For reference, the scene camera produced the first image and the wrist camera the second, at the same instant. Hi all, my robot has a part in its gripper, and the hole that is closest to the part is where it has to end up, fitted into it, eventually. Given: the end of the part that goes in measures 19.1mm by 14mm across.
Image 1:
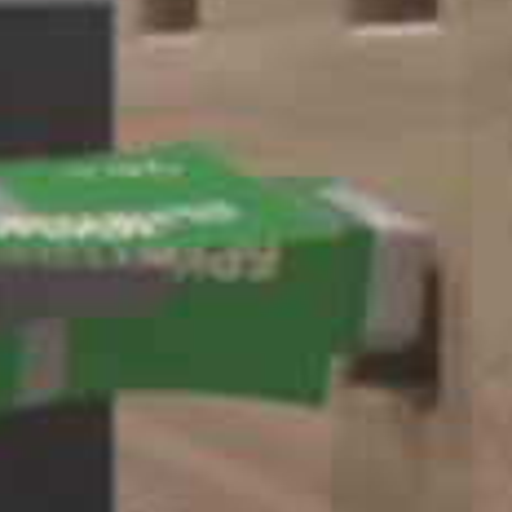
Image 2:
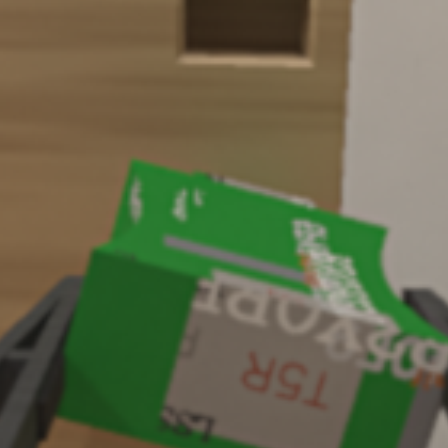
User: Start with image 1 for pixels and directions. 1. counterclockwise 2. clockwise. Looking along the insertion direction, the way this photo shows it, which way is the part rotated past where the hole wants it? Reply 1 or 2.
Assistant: 2
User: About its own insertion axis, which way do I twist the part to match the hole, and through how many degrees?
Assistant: Counterclockwise, through 14 degrees.
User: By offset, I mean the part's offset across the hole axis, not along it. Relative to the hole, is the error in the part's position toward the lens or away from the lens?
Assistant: Toward the lens
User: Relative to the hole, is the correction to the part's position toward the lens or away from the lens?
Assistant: Away from the lens
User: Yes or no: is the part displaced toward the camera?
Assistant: Yes
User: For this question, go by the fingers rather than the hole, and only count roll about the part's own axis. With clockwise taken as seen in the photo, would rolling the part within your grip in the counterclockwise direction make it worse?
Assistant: No
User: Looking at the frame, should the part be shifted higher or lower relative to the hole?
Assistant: Lower
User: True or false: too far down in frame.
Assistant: False
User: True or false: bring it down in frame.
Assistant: True
